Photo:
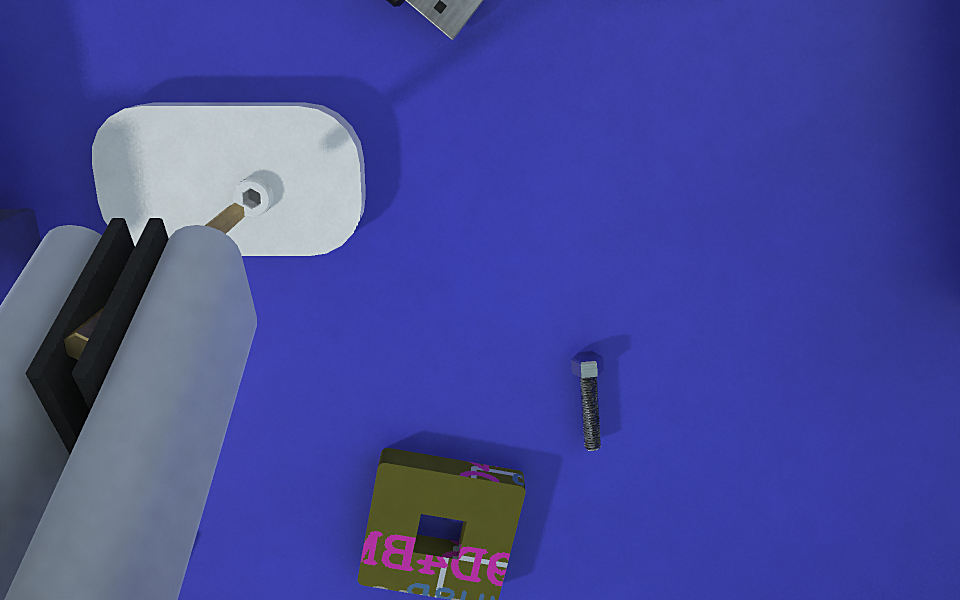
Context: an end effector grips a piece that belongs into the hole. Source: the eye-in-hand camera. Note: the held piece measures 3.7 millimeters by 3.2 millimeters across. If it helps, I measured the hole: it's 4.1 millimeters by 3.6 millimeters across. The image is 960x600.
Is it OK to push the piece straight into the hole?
Yes. It's lined up and straight, so guide it straight in.
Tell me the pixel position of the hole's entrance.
(251, 198)
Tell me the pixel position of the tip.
(236, 211)
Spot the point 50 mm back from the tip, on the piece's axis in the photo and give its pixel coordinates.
(131, 301)
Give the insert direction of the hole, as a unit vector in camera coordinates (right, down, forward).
[0.00, -0.33, 0.94]
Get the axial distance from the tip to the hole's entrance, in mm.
11.2 mm
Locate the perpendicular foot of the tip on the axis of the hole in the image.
(235, 211)
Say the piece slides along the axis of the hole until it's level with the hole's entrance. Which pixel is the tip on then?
(251, 198)
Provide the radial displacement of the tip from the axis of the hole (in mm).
0.1 mm
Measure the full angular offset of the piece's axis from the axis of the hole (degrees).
0°
